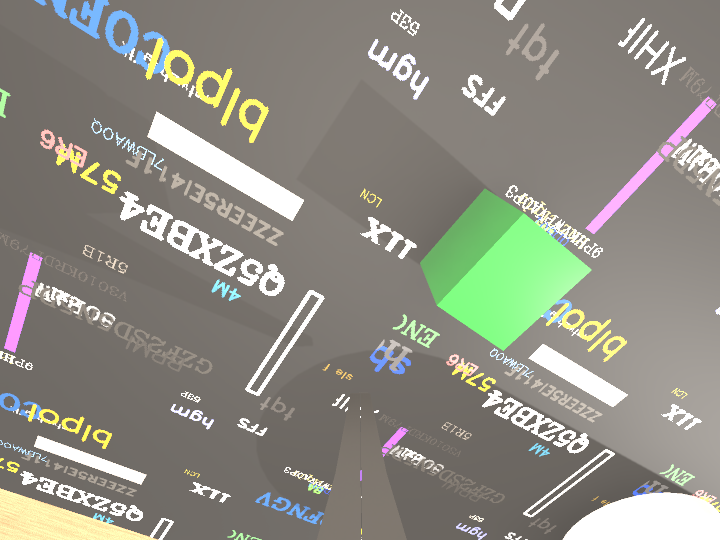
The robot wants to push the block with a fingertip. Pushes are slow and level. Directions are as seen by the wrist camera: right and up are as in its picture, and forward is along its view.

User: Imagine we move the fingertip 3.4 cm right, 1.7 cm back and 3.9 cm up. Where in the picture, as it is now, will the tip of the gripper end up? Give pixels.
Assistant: (463, 296)

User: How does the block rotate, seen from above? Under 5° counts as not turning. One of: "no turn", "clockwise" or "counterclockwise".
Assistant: no turn

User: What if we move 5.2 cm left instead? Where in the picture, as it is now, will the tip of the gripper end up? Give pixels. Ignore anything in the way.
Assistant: (221, 396)

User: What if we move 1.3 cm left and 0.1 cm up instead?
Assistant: (326, 393)

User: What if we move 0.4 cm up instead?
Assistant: (360, 386)
